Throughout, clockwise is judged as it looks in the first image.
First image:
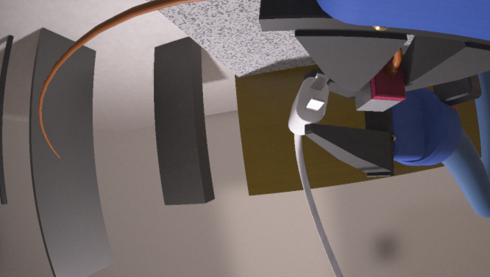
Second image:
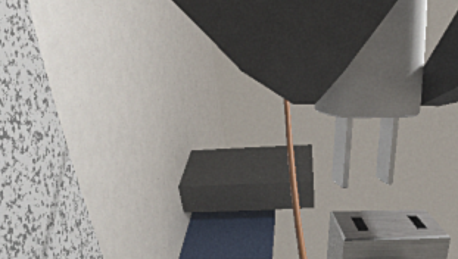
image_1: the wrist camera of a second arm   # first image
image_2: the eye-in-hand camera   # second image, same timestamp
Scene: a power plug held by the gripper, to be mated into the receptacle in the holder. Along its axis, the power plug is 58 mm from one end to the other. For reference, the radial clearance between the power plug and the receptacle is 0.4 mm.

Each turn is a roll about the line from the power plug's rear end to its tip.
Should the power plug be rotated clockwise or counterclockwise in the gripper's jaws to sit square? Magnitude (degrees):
13° counterclockwise
